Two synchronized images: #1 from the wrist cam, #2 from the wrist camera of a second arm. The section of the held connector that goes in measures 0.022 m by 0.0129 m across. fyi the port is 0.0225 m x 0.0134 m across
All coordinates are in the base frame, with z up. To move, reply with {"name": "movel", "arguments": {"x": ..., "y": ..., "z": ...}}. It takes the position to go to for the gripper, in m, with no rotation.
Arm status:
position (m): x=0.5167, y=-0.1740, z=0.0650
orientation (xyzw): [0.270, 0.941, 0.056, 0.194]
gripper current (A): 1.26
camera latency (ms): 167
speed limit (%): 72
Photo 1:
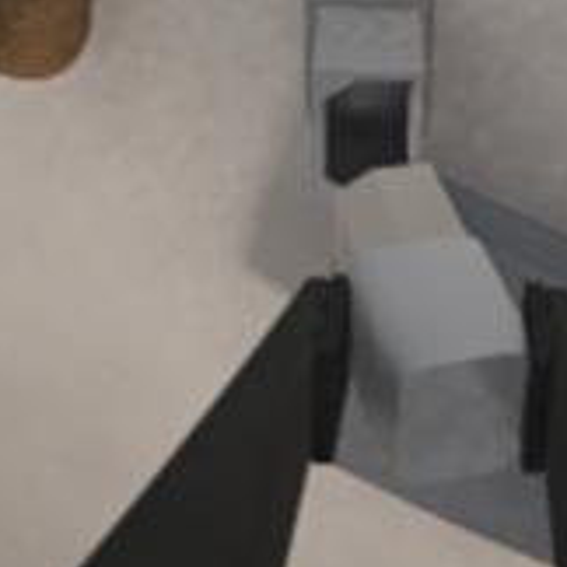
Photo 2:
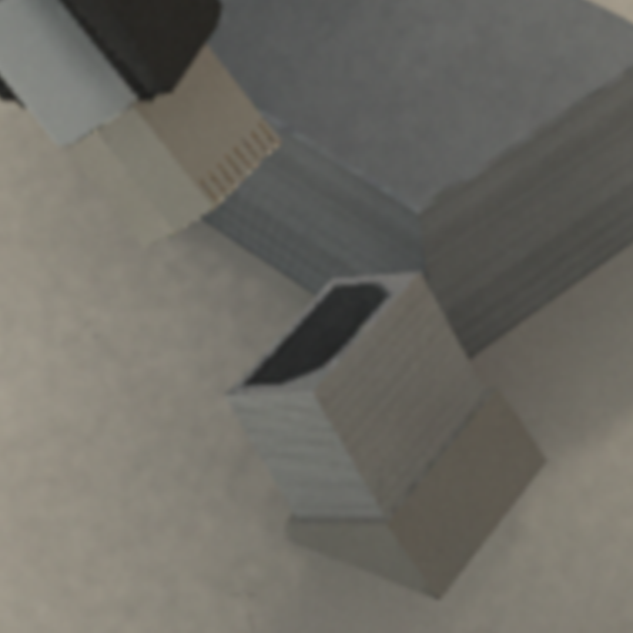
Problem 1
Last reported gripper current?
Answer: 1.26 A
